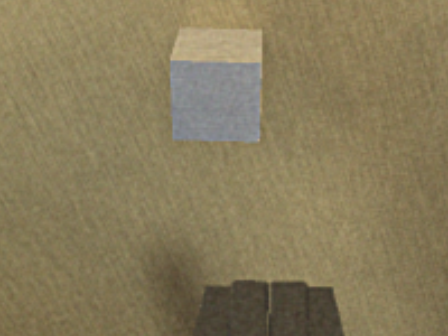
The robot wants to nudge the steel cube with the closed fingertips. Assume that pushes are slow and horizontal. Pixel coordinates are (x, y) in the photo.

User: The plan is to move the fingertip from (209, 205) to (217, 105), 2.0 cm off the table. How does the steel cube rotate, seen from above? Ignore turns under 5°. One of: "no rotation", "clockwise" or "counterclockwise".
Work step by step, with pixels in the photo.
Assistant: In the photo, it goes mostly up.
The center of mass is at (218, 83). Projected to the push's height, it's at (217, 90).
The push's line passes through the center of mass.
Pushing up, through the center of mass, slides it with almost no turn.
Answer: no rotation
